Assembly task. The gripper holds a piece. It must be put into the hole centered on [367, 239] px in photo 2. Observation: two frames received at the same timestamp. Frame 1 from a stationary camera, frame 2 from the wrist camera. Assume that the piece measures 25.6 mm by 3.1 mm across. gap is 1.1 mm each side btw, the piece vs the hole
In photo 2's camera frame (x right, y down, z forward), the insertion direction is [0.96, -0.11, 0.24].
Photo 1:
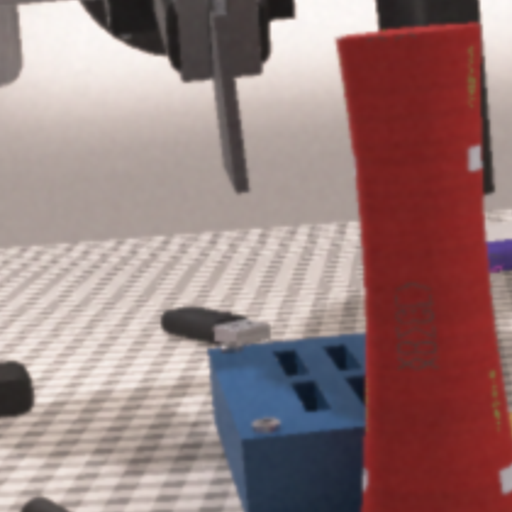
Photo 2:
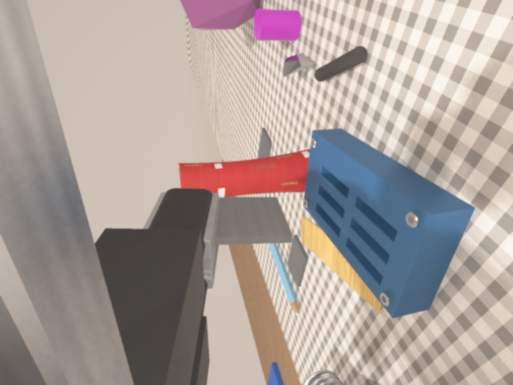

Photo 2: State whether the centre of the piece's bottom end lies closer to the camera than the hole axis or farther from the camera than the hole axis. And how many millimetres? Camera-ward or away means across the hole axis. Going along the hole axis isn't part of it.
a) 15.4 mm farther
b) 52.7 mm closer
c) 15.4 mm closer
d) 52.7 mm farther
c

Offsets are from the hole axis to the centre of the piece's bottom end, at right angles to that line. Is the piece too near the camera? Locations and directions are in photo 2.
Yes

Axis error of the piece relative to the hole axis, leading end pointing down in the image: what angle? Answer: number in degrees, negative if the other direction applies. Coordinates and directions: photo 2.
+7

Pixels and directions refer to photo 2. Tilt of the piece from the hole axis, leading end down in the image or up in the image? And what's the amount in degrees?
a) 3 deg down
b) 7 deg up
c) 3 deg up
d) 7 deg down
d

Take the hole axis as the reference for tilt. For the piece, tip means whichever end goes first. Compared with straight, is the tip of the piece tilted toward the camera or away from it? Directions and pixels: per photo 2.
The tip is tilted 4° toward the camera.

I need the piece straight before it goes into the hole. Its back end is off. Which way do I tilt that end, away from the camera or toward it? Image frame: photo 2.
Toward the camera.

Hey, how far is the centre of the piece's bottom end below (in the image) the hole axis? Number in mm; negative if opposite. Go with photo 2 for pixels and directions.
-13.4

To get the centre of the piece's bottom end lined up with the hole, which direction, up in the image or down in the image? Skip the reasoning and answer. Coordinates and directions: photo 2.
down
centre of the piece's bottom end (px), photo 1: [236, 179]
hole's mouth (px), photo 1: [342, 356]
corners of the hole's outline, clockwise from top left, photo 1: [322, 346], [344, 343], [363, 368], [339, 370]
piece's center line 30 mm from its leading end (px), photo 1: [219, 48]
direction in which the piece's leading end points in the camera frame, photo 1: [0.13, 0.95, 0.29]
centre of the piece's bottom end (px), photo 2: [283, 217]
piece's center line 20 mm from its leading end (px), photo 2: [229, 218]
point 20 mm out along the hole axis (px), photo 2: [326, 246]
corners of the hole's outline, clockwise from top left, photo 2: [351, 217], [389, 255], [386, 265], [349, 226]
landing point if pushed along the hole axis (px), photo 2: [383, 204]
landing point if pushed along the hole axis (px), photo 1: [253, 363]

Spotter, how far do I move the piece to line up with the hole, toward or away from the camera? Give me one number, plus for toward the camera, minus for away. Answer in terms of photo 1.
+1.2 mm
